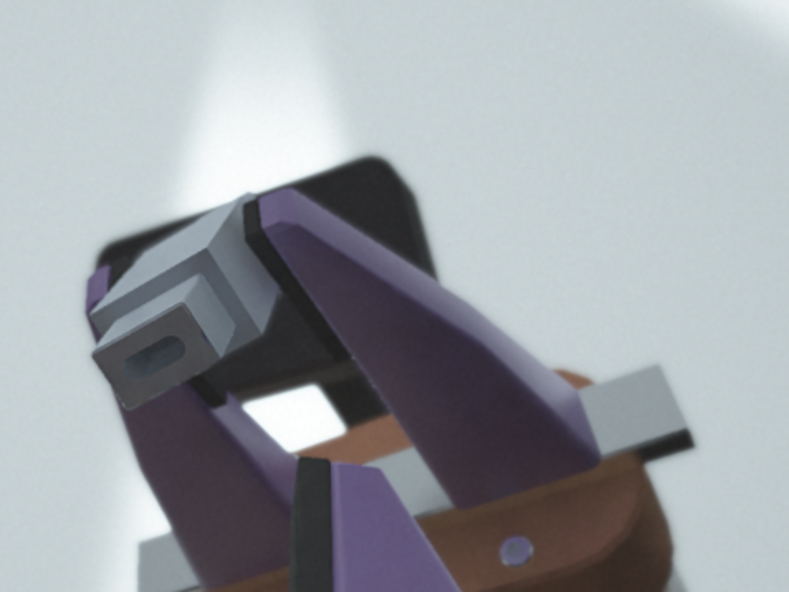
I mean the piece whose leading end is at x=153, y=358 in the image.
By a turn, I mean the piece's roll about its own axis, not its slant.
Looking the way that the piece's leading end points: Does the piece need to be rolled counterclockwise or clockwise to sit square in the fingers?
counterclockwise
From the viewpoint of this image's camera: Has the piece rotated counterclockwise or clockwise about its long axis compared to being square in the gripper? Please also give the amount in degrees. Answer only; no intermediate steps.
counterclockwise, 6°
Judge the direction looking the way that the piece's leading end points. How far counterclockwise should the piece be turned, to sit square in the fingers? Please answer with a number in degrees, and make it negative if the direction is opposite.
6
